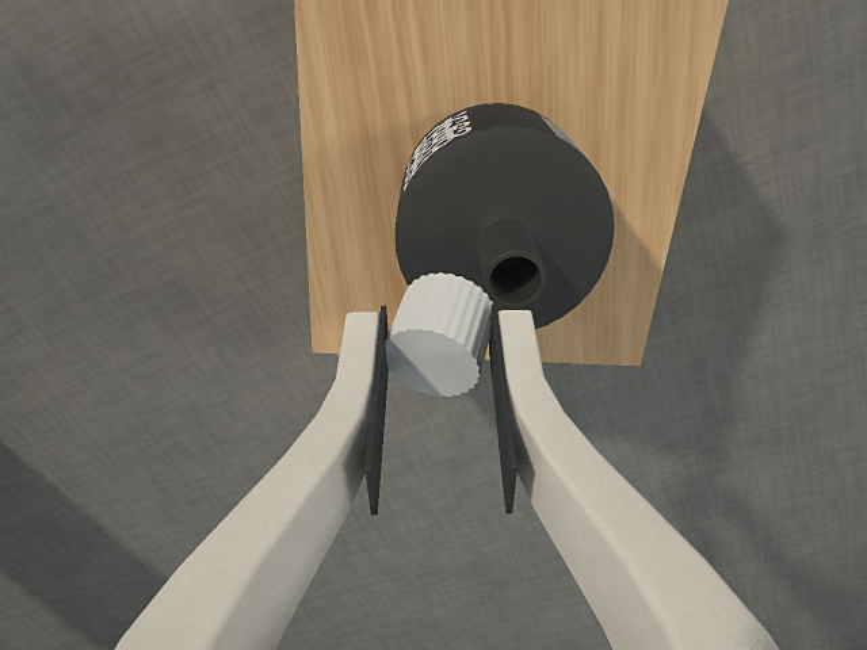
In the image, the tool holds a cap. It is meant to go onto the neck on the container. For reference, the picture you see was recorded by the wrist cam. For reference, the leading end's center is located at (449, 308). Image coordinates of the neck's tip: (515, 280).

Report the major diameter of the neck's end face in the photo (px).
63 px
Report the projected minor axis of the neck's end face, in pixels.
56 px
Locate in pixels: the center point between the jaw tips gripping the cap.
(439, 328)
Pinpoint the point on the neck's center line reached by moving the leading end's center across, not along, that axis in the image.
(518, 291)
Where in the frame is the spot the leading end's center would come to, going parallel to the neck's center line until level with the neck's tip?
(448, 297)
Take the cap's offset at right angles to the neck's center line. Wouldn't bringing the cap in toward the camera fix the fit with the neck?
Yes
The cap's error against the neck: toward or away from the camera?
Away
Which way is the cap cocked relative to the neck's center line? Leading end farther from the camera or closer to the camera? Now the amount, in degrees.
closer, 16°
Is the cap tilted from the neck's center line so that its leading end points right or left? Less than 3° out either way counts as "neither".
right
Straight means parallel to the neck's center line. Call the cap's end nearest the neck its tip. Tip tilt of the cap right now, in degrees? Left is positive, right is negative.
-18°
